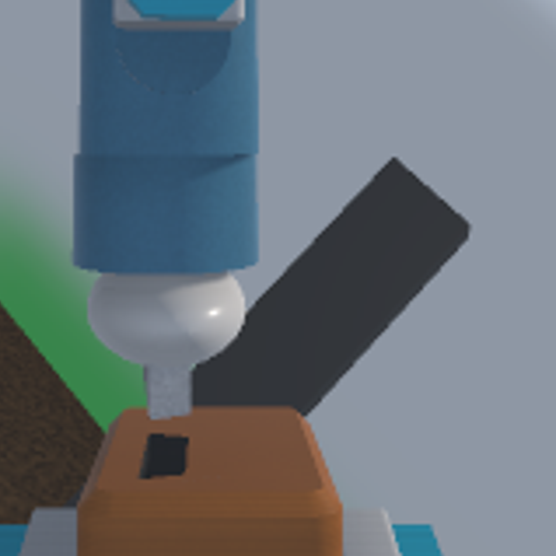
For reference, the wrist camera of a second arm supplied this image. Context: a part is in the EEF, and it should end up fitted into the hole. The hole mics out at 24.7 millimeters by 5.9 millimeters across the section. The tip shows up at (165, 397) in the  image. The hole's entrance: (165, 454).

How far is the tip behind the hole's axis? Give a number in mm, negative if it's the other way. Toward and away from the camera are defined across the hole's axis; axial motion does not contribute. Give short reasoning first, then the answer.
Tip at (165, 397), hole at (165, 454)
Gap along the axis ≈ 8.3 mm
Pushed straight in, it lands at (165, 466)
Its miss has a component of 11.8 px toward the viewer
Scale that way ≈ 1.96 px/mm
Offset = 11.8 / 1.96 = 6.0 mm
=> -6.0
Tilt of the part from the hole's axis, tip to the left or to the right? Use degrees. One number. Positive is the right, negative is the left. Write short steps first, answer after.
Tip at (165, 397)
30 mm back along its center line: (165, 164)
If it were straight, that would be at (167, 164)
The difference has a component of 2.3 px to the left
At about 7.33 px/mm, that's 2.3 / 7.33 = 0.3 mm
Its back end leans asin(0.3 / 30) = 1° that way, so its tip points to the right
=> 1
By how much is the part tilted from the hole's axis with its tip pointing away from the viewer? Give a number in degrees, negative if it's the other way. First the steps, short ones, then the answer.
If it were straight, the part would be seen about 79° from end-on
It's seen about 78° from end-on
Its back end leans 79 - 78 = 1° toward the viewer, so its tip points away from the viewer
=> 1
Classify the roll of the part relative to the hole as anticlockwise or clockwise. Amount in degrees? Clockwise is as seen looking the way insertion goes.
anticlockwise, 5°
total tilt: 2°
